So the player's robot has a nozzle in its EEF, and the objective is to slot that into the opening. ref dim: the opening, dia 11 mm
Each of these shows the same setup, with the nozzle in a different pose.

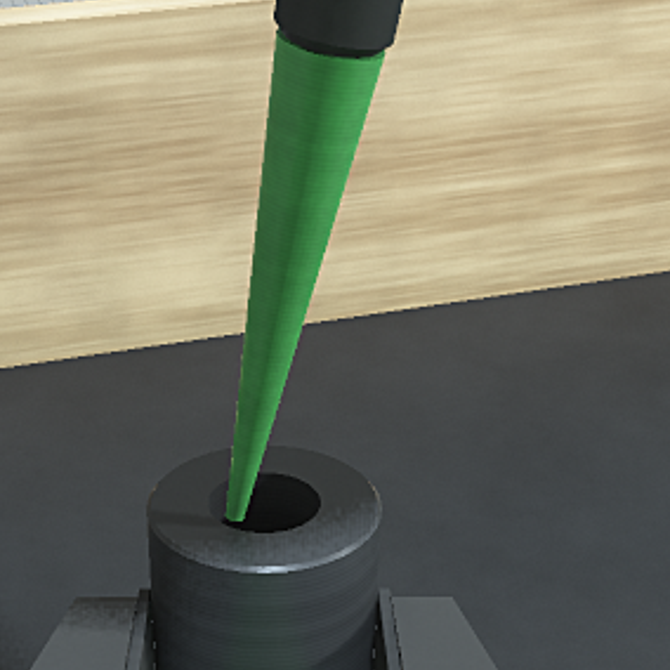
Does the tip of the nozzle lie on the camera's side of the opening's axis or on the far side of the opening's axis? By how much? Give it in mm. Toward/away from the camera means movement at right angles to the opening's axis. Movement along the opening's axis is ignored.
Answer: camera's side, 3.9 mm

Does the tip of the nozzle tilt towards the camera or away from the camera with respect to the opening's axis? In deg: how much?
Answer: away, 1.4°

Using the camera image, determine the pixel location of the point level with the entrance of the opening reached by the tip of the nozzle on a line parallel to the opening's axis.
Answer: [234, 524]

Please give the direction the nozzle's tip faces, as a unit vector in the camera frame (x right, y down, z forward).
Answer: [-0.18, 0.81, 0.56]

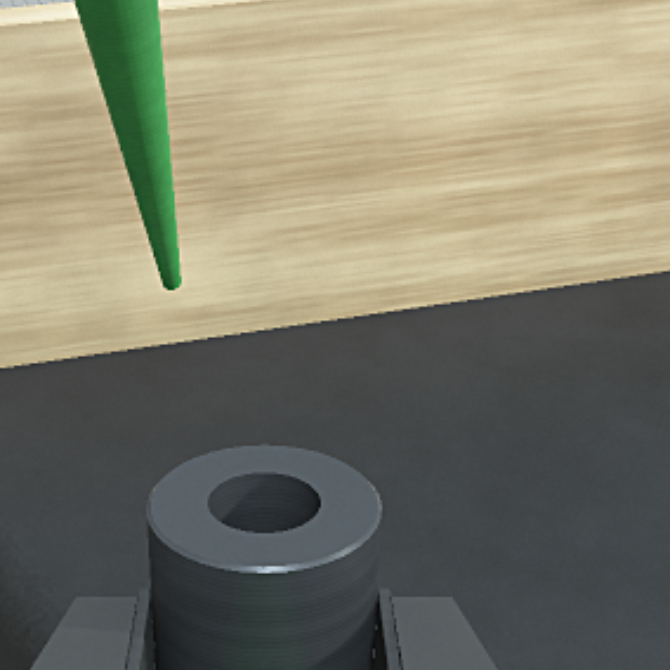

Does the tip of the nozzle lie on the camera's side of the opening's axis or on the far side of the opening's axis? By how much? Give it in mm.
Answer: far side, 3.0 mm

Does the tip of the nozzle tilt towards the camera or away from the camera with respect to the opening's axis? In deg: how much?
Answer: away, 20.1°

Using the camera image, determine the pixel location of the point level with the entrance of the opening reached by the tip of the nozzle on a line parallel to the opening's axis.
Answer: [180, 487]

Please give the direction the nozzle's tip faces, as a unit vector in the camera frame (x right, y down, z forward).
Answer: [0.09, 0.59, 0.80]

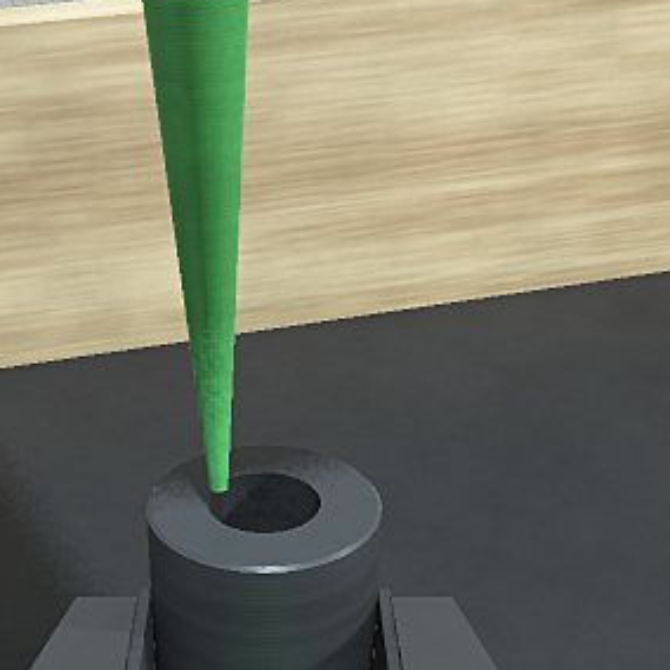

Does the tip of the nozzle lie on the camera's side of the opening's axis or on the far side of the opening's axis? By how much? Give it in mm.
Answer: camera's side, 2.1 mm

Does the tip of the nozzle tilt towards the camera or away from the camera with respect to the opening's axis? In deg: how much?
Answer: towards, 2.9°

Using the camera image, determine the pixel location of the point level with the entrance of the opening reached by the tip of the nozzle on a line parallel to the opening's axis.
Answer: [219, 513]

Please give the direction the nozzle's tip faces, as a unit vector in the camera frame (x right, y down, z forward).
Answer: [0.02, 0.86, 0.51]

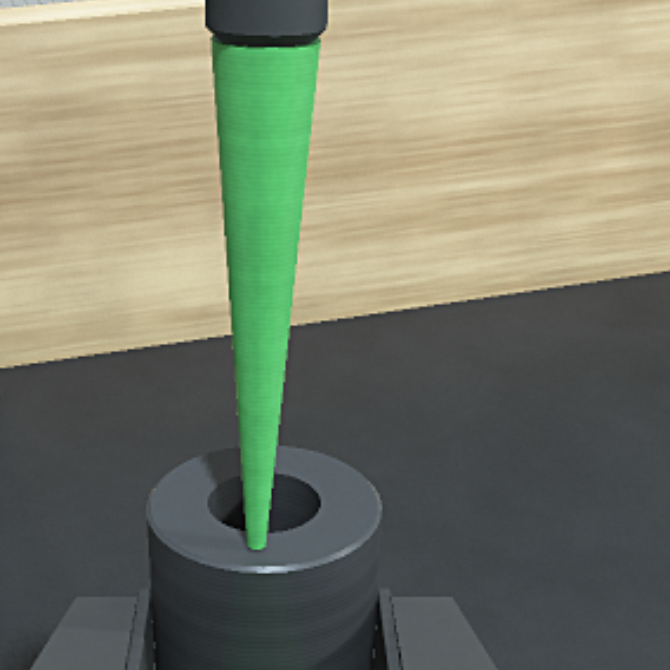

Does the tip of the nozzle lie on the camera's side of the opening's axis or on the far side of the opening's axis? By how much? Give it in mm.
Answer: camera's side, 7.8 mm

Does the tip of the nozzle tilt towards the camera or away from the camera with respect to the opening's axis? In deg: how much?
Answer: towards, 5.1°

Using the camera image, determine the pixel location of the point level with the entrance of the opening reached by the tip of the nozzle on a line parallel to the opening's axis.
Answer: [256, 546]

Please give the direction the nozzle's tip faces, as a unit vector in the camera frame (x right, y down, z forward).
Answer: [-0.02, 0.88, 0.47]

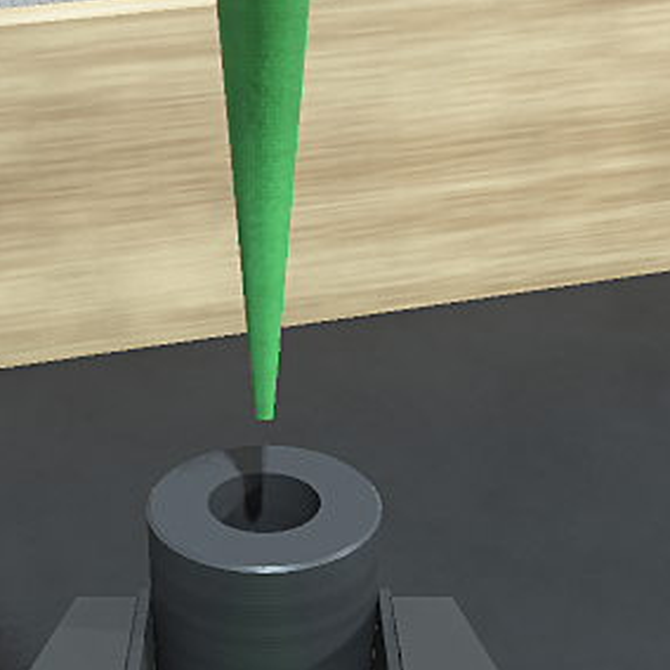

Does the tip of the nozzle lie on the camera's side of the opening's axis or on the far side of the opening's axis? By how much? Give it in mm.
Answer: 0.0 mm

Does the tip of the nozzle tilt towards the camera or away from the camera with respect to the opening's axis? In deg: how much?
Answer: 0.0°

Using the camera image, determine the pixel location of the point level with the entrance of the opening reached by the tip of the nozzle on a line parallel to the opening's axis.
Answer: [264, 501]

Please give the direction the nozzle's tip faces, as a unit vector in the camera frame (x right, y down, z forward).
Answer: [0.00, 0.83, 0.55]
